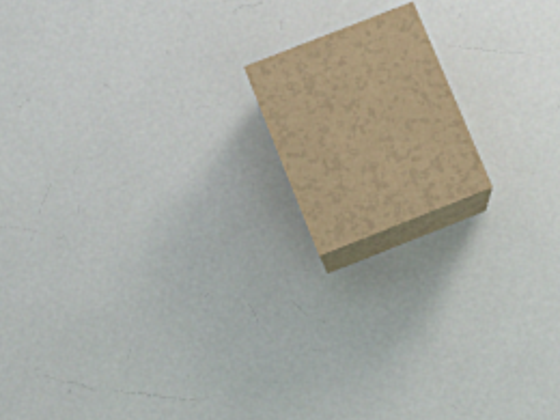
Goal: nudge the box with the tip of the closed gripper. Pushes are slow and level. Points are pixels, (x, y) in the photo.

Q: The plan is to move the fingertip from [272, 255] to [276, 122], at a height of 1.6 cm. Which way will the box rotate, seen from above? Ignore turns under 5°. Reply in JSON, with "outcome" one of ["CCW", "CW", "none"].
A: {"outcome": "CW"}
